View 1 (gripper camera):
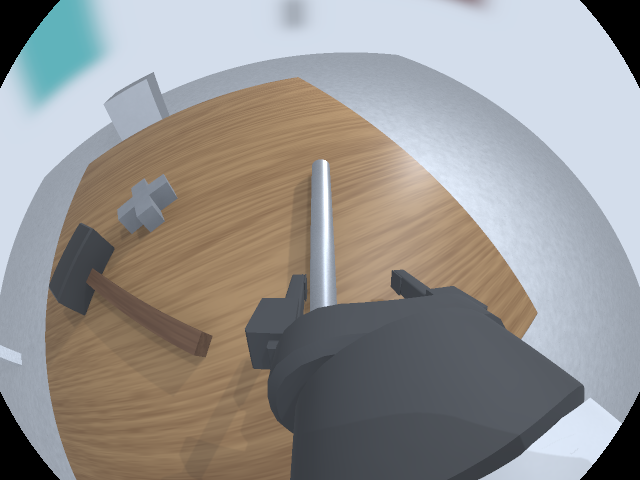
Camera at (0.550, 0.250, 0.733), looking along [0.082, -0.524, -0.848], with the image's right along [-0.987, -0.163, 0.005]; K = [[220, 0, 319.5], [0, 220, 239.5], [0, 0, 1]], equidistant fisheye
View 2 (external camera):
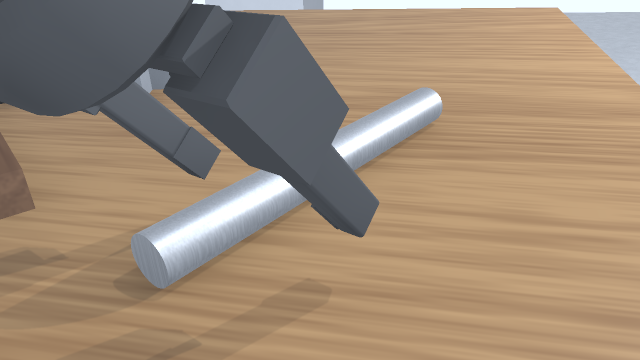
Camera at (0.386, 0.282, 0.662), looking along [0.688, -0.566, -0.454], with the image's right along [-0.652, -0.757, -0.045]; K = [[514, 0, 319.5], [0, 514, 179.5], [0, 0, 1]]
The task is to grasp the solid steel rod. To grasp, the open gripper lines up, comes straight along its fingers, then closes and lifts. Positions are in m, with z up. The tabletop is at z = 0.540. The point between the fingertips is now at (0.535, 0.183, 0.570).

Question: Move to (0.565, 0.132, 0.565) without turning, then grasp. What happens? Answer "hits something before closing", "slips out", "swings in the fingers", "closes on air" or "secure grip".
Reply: slips out
